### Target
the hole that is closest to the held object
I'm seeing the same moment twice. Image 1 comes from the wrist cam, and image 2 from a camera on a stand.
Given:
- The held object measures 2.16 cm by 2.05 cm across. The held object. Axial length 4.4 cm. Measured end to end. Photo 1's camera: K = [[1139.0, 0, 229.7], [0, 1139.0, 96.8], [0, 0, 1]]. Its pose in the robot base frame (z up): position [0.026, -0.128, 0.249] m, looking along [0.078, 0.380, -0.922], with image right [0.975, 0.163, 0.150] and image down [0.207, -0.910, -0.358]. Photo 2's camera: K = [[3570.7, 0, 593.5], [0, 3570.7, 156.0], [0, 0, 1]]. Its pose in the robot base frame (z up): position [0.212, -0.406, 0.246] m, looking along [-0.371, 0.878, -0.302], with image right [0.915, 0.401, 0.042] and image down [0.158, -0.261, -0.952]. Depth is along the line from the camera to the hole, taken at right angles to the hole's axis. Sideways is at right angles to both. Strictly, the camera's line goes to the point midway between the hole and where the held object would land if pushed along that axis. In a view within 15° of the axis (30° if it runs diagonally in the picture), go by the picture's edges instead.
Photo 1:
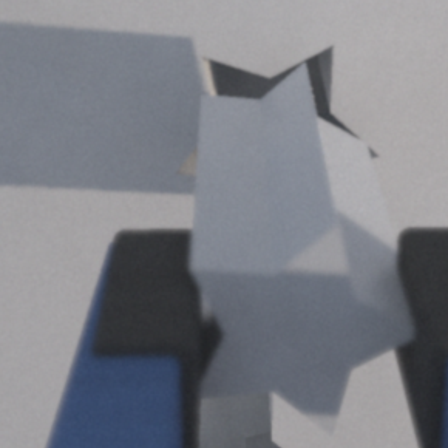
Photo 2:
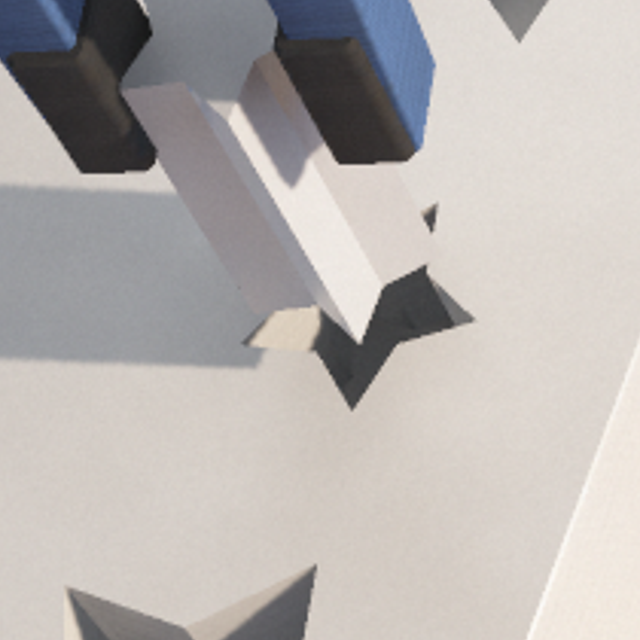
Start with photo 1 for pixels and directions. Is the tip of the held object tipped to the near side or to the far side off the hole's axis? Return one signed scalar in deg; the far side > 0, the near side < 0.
0

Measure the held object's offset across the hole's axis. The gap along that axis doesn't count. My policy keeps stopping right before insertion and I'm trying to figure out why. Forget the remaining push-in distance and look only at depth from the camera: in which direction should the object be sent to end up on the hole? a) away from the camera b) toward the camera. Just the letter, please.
a

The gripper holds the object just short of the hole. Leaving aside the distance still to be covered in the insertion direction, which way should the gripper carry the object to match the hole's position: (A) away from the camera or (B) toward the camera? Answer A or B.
A

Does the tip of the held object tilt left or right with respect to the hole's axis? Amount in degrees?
0 degrees

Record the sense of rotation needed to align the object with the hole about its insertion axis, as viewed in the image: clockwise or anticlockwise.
clockwise

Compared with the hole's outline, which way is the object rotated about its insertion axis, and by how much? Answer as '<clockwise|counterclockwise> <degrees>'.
counterclockwise 13
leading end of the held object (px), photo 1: (275, 144)
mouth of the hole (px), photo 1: (274, 134)
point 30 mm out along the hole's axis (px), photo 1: (285, 240)
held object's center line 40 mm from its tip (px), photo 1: (293, 310)
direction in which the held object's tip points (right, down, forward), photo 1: [0.00, -0.34, 0.94]
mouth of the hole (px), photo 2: (360, 298)
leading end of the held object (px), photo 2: (343, 258)
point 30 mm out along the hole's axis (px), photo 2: (275, 152)
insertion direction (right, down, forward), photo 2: [0.24, 0.53, 0.81]
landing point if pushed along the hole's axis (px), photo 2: (360, 288)
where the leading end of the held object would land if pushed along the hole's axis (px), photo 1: (273, 125)
